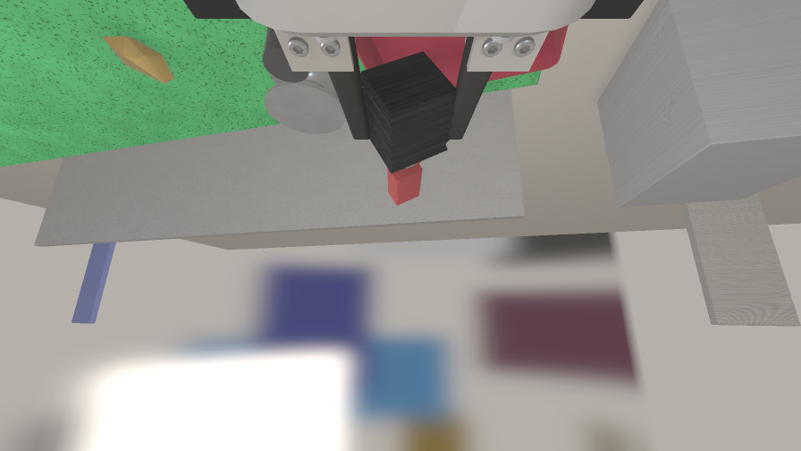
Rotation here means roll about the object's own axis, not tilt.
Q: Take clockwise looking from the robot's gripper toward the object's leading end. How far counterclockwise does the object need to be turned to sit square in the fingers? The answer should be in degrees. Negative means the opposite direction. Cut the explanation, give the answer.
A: -28.1

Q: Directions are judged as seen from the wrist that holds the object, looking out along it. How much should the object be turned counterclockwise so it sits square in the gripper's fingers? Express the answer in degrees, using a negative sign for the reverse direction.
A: -28.1

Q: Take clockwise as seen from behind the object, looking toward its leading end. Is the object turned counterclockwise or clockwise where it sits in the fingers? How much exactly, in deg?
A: counterclockwise, 28.1°
